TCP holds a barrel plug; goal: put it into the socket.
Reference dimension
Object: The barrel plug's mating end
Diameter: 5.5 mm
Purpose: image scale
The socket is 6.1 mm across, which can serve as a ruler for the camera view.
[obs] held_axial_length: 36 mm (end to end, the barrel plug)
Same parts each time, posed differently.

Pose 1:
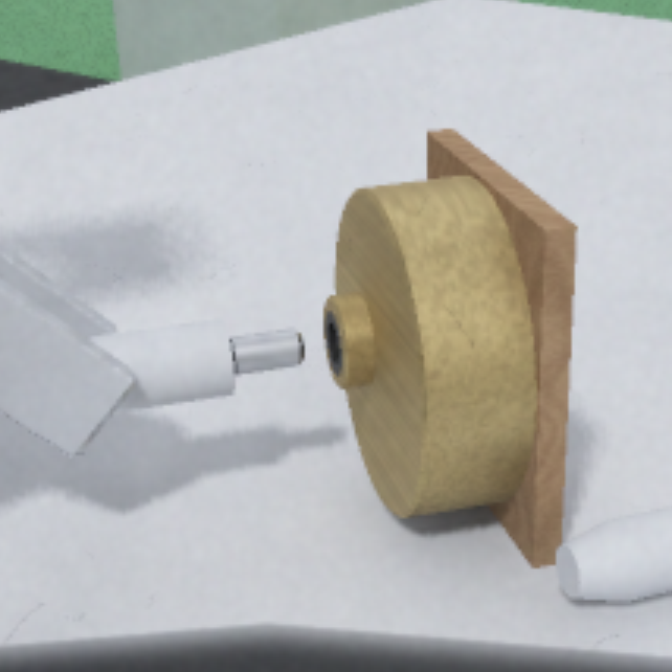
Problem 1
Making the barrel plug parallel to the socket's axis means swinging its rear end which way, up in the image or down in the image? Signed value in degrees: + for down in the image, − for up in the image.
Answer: 0
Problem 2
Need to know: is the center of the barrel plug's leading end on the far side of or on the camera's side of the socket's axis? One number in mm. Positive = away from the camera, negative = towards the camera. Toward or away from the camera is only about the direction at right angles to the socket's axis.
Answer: +0.2
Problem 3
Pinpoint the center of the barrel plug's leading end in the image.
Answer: (301, 346)
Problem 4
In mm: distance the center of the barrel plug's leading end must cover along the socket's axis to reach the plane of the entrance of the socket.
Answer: 4.7 mm

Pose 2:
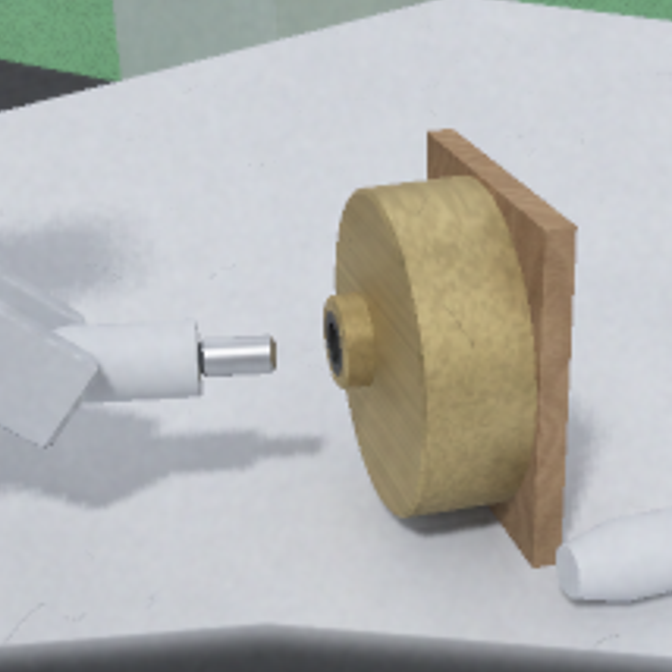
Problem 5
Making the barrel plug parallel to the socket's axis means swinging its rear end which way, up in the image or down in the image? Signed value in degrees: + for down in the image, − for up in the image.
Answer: +5
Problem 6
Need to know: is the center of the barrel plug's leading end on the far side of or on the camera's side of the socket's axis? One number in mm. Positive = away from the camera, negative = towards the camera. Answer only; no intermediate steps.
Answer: -3.2
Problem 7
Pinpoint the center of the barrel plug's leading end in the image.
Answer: (276, 354)
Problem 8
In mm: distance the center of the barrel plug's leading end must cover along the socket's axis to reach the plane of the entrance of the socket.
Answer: 9.2 mm

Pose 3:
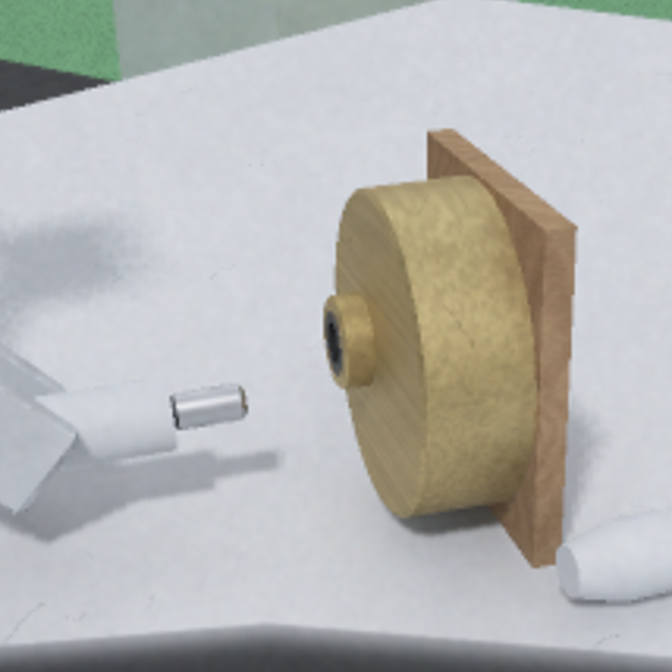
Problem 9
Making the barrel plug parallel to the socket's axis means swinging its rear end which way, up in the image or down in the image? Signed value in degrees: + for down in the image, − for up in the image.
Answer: -1
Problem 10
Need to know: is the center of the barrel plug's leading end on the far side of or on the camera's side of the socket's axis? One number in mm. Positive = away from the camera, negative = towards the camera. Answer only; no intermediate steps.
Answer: +3.2
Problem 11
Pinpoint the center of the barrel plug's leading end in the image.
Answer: (245, 400)
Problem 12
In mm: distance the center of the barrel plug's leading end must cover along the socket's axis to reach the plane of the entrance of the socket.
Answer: 13.6 mm

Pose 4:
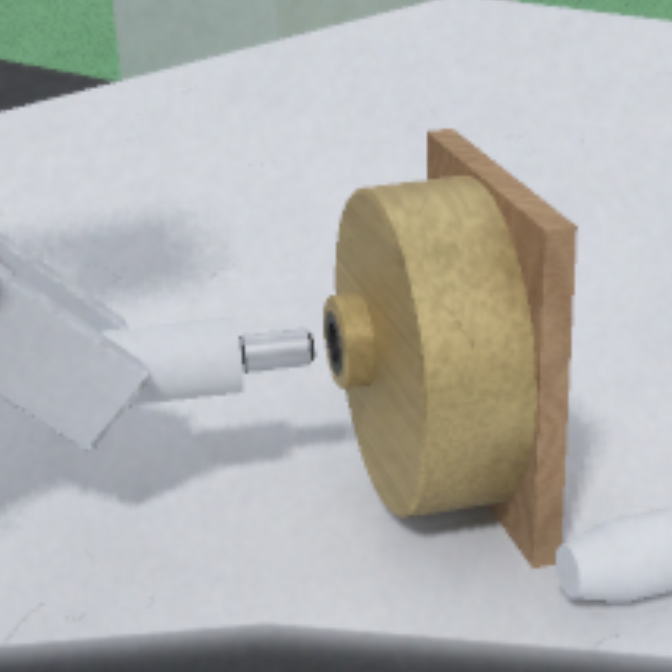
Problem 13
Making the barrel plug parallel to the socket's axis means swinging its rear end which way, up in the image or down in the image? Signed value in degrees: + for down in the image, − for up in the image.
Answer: +1
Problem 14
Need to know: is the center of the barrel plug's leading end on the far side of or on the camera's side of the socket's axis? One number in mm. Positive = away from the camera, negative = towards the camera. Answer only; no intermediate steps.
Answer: +1.3
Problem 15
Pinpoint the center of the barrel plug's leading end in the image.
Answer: (312, 346)
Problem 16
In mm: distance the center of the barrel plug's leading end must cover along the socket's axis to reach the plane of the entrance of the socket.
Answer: 2.9 mm

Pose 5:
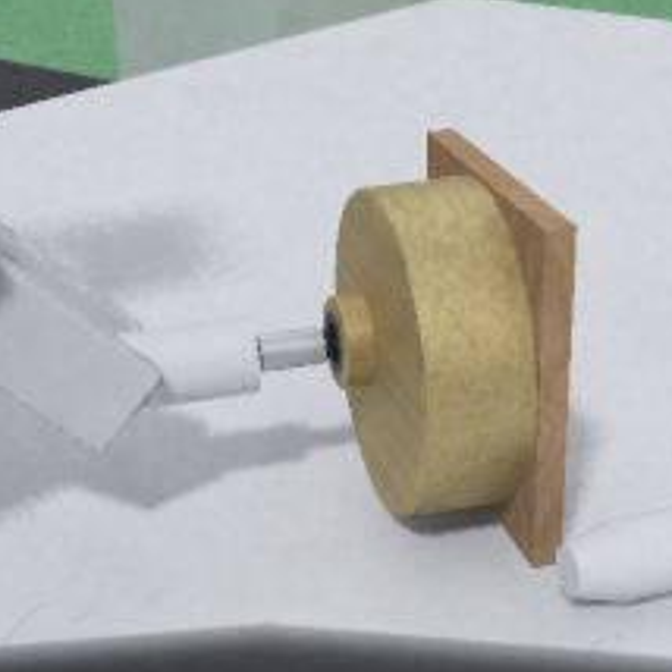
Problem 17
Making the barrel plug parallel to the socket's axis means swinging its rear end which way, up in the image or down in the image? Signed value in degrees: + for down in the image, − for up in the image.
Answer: 0
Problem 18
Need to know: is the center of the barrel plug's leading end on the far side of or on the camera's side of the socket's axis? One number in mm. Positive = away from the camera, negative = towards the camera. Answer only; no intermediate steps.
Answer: 0.0
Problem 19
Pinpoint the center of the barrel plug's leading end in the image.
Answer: (326, 344)
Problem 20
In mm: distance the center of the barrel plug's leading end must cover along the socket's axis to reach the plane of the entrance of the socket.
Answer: 1.0 mm

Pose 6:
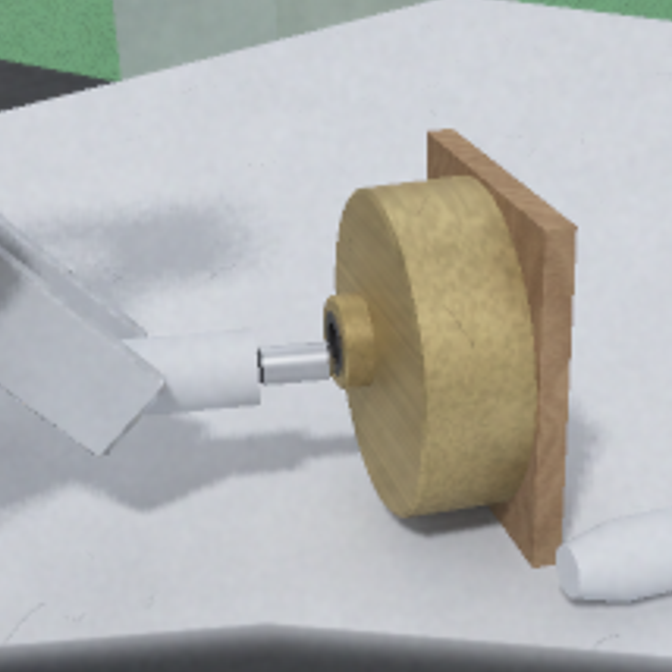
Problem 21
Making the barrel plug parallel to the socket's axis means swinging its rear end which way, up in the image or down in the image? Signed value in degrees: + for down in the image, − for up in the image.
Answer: +3
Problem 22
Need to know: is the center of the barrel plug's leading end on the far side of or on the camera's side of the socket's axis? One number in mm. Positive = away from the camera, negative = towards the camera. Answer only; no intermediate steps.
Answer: -2.6
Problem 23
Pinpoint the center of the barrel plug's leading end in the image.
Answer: (332, 360)
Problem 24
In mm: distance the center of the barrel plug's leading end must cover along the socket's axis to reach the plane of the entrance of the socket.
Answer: 1.1 mm

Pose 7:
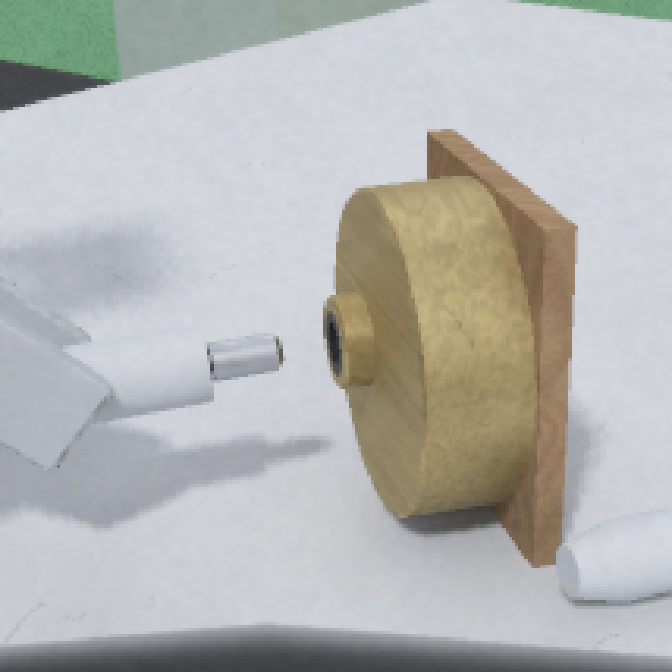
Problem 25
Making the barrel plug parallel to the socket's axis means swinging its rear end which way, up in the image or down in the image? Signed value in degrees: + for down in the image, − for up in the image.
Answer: -2
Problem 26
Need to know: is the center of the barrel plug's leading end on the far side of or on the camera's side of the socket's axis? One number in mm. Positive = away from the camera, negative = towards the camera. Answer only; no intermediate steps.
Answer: -3.5
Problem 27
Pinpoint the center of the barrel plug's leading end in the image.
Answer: (279, 350)
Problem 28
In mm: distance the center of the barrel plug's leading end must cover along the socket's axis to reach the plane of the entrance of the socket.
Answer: 8.6 mm

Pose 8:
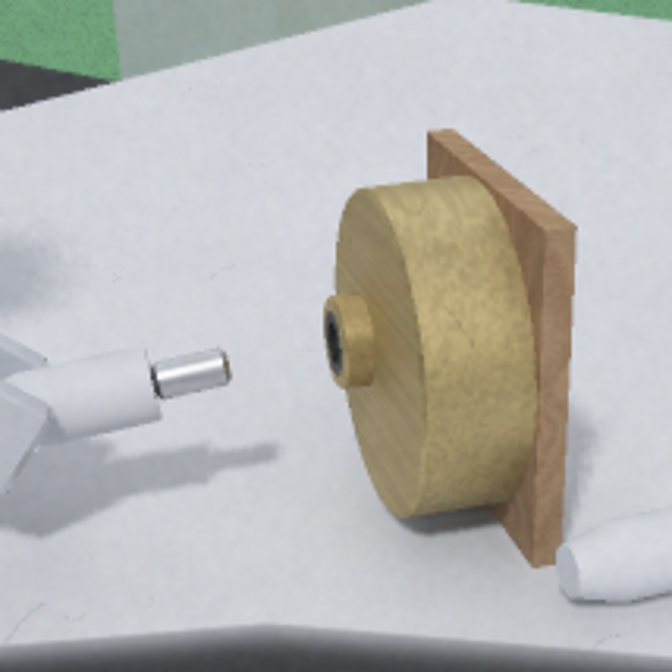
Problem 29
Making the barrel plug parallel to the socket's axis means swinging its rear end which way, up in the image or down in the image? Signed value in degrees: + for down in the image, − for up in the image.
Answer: -5
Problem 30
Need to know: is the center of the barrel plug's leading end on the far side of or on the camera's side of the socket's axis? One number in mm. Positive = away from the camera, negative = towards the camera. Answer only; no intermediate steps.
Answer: -2.1
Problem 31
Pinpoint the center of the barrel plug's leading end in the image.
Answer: (228, 365)
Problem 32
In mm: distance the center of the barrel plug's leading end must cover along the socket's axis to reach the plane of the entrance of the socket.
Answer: 16.0 mm
